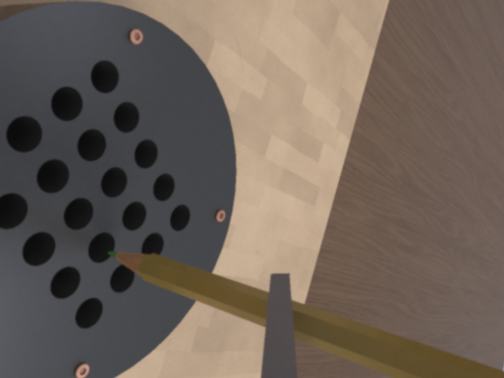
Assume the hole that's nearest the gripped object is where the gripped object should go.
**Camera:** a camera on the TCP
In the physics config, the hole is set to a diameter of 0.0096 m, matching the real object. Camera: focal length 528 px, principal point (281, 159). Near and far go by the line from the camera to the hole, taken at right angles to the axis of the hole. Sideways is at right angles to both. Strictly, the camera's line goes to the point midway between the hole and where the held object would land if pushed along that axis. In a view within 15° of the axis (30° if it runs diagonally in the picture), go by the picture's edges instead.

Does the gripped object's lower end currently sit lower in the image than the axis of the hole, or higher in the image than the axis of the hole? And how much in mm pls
lower, 0.5 mm
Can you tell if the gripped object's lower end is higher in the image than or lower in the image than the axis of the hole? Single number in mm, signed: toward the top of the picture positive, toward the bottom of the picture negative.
-0.5
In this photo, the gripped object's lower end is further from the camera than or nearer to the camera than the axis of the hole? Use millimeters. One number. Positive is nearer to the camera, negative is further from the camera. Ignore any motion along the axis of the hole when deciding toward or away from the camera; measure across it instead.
-3.2
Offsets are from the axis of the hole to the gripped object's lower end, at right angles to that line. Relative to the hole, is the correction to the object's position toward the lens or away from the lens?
Toward the lens
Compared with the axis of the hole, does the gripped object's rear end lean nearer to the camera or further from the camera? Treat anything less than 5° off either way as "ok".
ok
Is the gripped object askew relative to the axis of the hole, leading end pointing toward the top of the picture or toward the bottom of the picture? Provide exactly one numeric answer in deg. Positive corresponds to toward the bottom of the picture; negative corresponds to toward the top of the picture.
1.2
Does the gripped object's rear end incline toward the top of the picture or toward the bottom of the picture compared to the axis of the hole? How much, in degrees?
up, 1.2°
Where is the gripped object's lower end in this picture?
(109, 252)
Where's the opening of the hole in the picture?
(101, 247)
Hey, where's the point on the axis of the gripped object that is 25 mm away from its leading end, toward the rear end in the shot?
(162, 271)
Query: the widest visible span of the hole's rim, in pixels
33 px
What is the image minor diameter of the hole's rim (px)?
25 px
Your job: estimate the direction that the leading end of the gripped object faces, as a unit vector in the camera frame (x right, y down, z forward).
[-0.80, -0.12, 0.59]
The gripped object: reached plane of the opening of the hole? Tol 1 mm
yes
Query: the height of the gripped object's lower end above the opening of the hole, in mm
0.2 mm
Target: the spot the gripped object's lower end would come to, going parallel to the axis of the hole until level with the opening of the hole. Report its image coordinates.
(108, 252)
